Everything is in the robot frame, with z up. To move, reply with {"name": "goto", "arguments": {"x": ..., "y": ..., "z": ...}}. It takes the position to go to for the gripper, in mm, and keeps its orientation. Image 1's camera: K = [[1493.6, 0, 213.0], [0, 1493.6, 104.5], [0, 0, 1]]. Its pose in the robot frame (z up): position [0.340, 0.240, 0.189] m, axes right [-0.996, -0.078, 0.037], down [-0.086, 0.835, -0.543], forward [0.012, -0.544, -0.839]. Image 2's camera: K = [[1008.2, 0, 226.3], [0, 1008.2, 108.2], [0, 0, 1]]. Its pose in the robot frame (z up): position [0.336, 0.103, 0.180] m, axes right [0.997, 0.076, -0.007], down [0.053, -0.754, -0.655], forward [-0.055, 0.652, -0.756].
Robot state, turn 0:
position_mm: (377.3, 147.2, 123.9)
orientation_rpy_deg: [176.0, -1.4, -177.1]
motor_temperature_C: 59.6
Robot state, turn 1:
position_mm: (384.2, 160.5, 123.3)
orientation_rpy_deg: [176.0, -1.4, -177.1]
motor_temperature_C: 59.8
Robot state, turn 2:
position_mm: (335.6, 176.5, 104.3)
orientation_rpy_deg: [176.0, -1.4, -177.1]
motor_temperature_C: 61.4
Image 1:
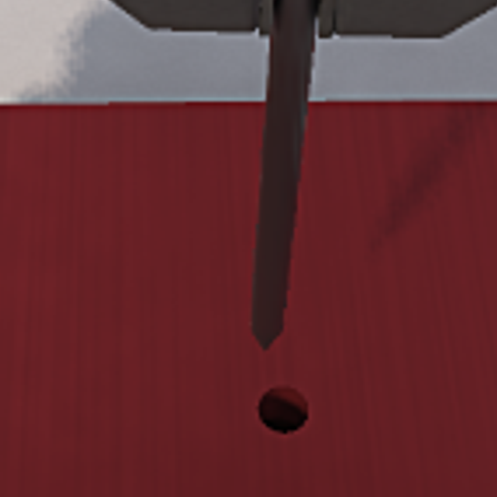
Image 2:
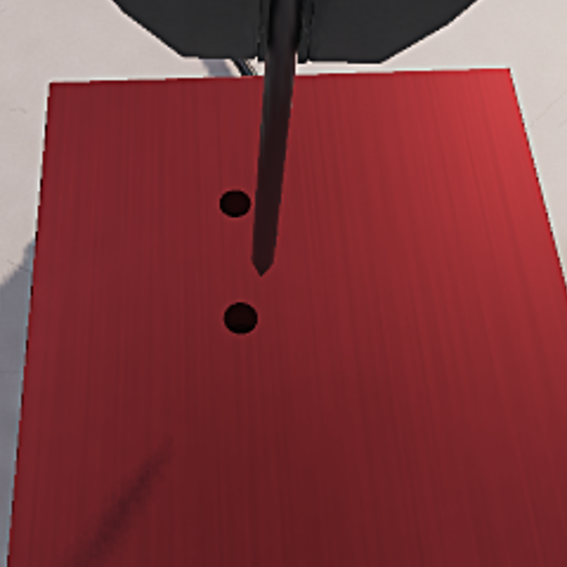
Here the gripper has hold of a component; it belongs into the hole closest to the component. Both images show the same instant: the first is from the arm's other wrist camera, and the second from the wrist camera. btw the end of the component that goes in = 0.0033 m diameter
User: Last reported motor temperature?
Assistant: 61.4 C
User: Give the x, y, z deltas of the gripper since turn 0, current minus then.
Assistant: (-41.7, 29.3, -19.6)
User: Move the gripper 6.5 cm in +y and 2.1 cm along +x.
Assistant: {"name": "goto", "arguments": {"x": 356.6, "y": 241.5, "z": 104.3}}
